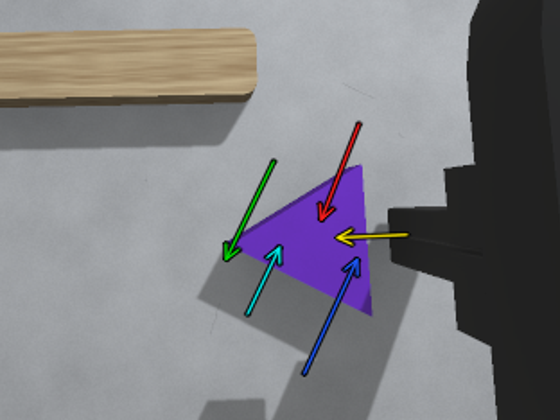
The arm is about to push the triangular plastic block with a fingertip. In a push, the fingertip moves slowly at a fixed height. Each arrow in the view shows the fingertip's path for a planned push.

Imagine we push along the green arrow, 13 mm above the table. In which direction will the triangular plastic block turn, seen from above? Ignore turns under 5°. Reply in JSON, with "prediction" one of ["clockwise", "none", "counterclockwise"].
{"prediction": "counterclockwise"}
